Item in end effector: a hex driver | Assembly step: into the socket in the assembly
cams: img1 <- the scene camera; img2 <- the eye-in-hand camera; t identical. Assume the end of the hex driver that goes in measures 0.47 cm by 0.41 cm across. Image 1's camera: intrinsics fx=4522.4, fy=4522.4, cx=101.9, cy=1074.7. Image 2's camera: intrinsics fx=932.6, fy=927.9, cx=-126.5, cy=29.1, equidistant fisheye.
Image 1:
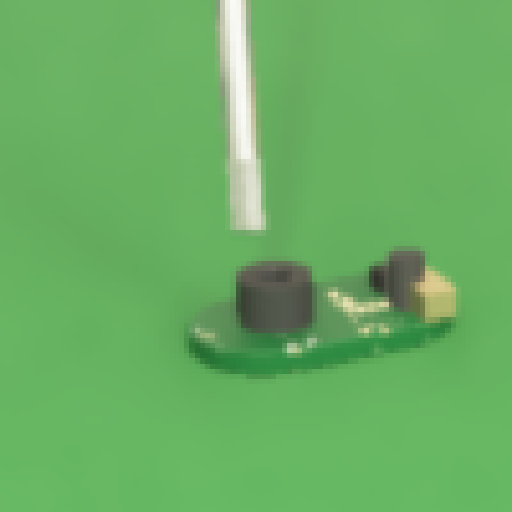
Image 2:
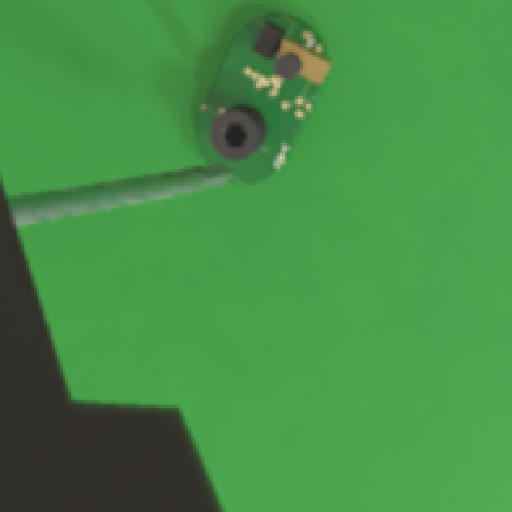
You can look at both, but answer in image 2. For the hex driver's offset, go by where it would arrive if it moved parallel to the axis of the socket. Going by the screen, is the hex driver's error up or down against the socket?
The error is down on the screen.
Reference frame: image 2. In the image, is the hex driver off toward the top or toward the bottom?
Bottom
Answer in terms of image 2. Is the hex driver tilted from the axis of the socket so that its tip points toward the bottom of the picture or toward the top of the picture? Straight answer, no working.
Down
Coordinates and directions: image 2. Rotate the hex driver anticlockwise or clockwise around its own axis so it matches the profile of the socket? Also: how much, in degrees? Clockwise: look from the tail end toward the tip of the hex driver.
Unclear from this view: probably between 29 deg clockwise and 1 deg anticlockwise. A closer look or another angle would help.
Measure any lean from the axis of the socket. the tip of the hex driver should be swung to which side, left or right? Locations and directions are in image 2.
left
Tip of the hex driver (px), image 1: (248, 231)
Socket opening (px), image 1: (274, 274)
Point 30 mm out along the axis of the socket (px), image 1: (270, 65)
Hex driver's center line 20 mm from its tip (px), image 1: (237, 83)
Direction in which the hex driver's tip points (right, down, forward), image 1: [0.08, 0.95, 0.30]
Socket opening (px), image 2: (233, 135)
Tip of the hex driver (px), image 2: (222, 173)
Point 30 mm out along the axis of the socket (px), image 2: (180, 172)
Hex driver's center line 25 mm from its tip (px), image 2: (154, 186)
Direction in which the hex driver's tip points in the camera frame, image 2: [0.78, 0.03, 0.62]
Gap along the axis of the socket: 8.3 mm
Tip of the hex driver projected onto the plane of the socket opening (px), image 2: (235, 163)
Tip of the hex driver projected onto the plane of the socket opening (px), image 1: (250, 288)
